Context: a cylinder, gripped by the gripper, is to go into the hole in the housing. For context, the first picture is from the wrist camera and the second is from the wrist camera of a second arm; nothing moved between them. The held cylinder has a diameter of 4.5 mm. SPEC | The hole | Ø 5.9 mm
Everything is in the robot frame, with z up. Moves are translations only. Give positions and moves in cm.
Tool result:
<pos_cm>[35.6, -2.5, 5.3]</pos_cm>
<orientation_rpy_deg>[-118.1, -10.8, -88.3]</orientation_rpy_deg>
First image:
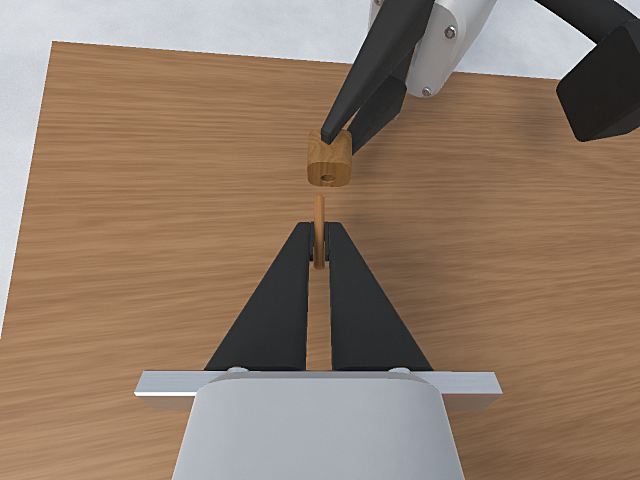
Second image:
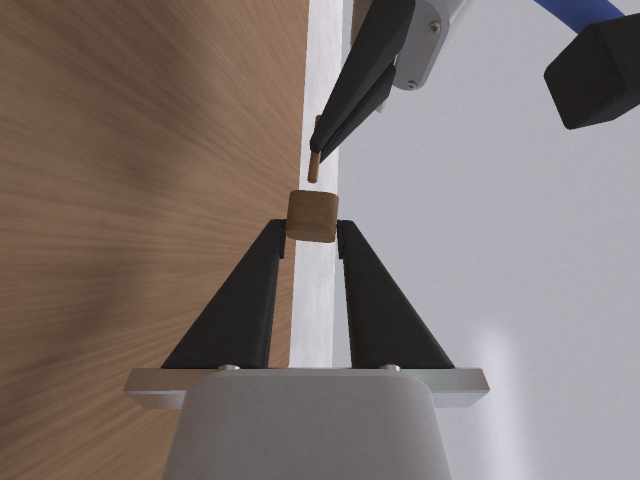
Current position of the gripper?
[35.6, -2.5, 5.3]
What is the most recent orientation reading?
[-118.1, -10.8, -88.3]
